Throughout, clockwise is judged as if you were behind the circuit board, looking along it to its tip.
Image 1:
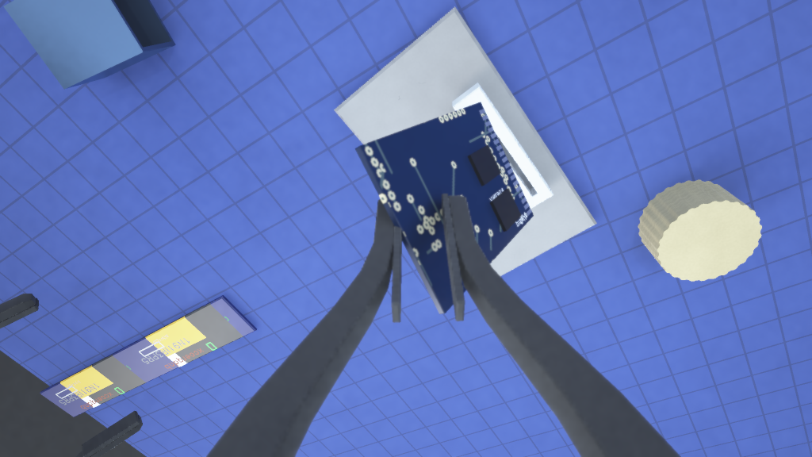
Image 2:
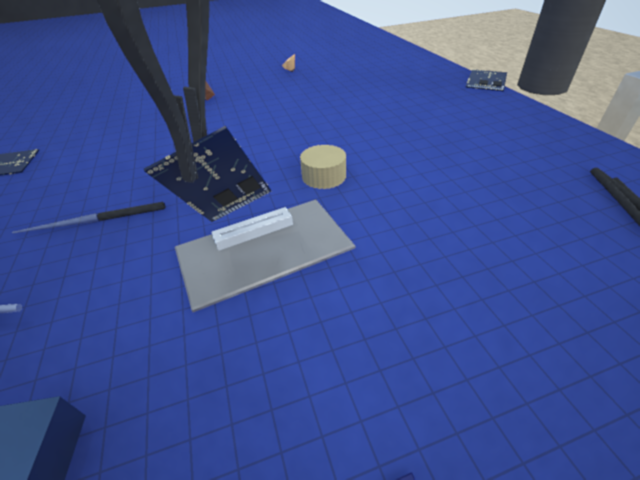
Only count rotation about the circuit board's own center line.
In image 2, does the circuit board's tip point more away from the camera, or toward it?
Away

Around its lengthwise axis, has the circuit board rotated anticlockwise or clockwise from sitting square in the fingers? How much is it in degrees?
30° anticlockwise

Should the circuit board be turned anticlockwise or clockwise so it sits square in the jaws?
Clockwise
